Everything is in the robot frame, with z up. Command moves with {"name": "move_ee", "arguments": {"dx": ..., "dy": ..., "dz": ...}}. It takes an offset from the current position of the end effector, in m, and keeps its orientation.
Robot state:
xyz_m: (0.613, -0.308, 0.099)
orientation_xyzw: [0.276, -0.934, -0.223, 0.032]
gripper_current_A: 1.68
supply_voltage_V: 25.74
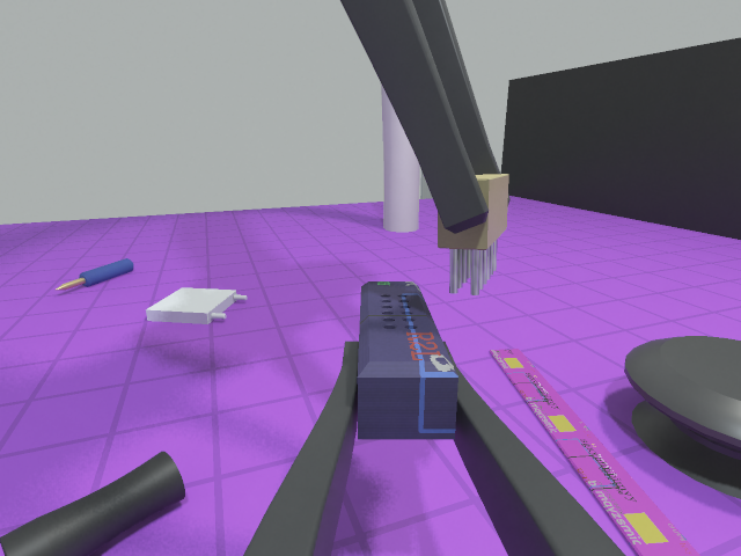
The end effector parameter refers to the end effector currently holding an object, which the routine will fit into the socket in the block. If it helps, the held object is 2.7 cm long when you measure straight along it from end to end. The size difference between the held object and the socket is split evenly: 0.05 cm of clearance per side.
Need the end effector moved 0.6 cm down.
{"name": "move_ee", "arguments": {"dx": 0.000, "dy": 0.000, "dz": -0.006}}
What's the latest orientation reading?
[0.276, -0.934, -0.223, 0.032]
